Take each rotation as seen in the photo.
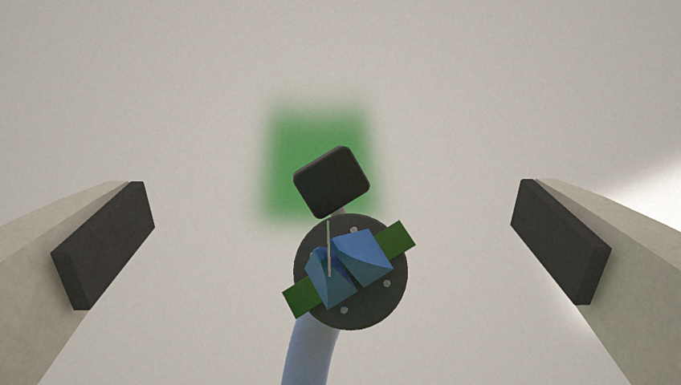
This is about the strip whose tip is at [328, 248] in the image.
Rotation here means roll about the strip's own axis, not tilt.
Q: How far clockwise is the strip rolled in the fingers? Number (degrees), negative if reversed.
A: 29
